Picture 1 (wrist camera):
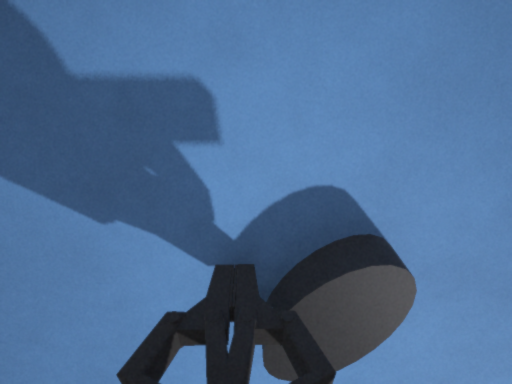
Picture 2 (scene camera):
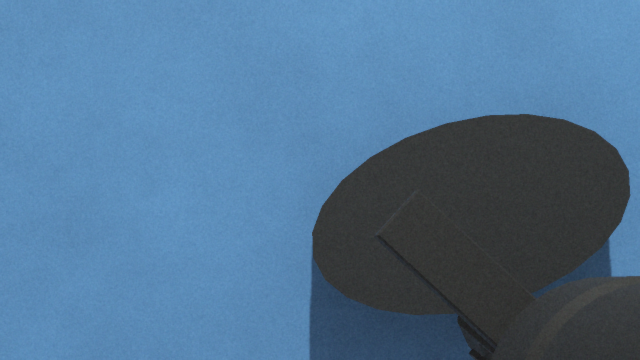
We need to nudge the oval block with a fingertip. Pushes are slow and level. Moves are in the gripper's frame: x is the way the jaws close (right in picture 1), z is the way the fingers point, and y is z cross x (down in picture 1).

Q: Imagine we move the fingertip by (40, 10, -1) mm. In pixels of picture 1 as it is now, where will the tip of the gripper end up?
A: (316, 287)

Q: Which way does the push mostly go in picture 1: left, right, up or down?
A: right

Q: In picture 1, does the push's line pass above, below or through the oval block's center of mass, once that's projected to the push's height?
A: Above it

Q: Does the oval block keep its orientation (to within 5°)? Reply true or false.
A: false
